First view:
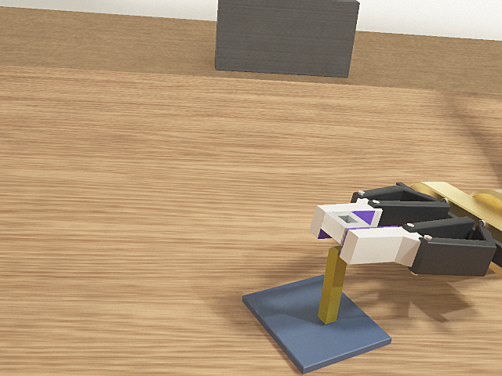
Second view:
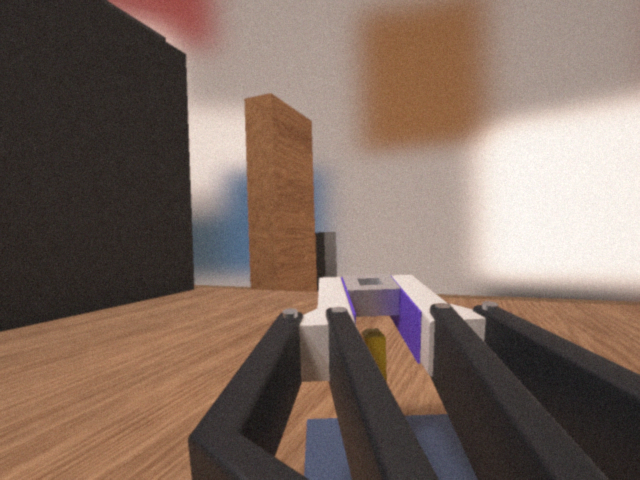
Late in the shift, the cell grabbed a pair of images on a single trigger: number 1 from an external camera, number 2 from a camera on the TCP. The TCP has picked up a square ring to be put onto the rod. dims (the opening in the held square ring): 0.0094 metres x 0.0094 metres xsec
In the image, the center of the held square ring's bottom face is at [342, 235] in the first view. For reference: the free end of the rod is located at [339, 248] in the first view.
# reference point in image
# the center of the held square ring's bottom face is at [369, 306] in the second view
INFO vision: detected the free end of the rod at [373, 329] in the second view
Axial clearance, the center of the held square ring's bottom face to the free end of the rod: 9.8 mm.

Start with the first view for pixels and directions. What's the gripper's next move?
Tilt the square ring's top 7° to the left and 7° toward the viewer, pivoting on its lower end. Move the square ring 0.8 mm to the left and 0.9 mm away from the viewer. Then push it straight on.
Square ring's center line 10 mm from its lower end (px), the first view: [347, 220]
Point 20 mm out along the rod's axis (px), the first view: [344, 219]
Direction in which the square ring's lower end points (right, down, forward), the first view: [-0.23, 0.91, 0.36]
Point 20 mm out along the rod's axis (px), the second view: [371, 282]
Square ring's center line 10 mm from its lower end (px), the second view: [369, 284]
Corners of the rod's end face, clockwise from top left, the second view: [366, 328], [377, 328], [380, 331], [368, 331]
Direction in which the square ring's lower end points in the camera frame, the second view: [0.02, 0.98, 0.18]
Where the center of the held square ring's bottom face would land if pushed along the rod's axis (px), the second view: [370, 329]
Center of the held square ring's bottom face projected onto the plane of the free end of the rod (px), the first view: [340, 248]
